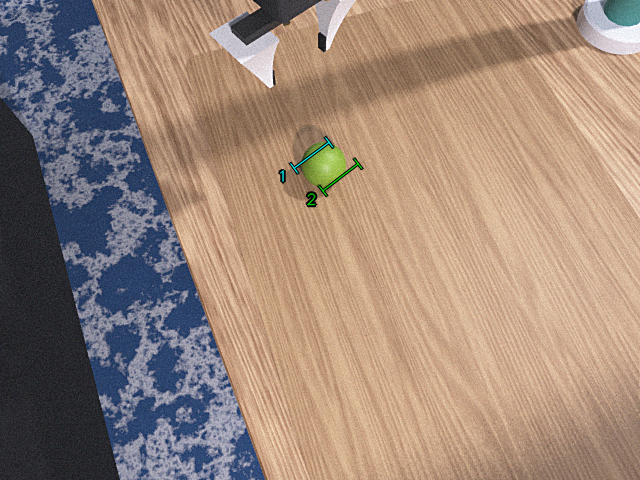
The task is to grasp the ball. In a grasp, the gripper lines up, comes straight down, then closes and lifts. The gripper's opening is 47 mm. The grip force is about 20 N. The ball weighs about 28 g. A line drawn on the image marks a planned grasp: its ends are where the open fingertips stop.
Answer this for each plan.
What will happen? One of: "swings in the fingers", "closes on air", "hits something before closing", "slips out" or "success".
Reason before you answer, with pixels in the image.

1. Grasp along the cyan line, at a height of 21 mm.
Open fingertips: (294, 168) and (329, 142)
Way in: clear.
The fingers overlap it by 19 mm from their tips.
They meet a corner or a slope.
That's too steep for friction to hold.
Answer: slips out
